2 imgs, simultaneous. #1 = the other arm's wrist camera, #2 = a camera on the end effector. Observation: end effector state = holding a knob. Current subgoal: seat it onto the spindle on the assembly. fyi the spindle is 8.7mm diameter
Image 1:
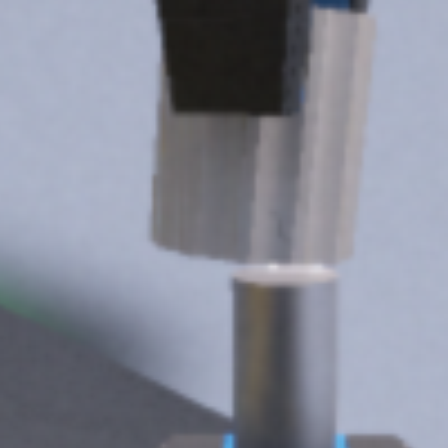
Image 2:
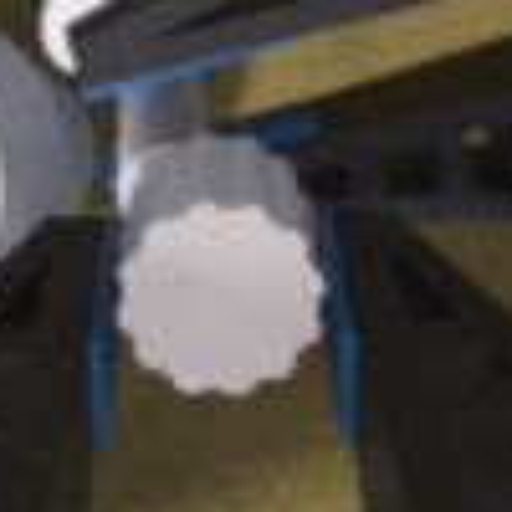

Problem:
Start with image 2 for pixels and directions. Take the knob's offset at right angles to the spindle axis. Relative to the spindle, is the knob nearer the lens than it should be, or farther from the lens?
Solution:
Farther
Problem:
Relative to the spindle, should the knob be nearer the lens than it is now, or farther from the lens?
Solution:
Nearer
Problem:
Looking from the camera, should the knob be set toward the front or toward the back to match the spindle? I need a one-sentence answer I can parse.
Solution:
It should be set toward the front.
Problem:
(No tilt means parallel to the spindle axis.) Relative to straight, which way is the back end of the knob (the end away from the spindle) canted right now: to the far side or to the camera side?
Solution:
Camera side
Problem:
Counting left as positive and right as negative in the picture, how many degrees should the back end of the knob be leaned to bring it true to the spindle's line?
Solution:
-2°
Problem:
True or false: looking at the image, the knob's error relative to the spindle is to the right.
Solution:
True
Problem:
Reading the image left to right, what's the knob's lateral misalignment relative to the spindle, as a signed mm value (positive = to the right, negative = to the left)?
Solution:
+4 mm
